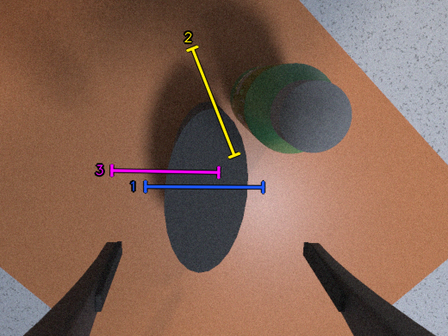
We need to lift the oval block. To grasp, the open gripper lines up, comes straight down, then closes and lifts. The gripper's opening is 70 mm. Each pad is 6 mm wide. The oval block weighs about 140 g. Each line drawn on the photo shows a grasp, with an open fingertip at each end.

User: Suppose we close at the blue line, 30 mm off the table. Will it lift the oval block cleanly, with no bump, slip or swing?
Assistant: Yes
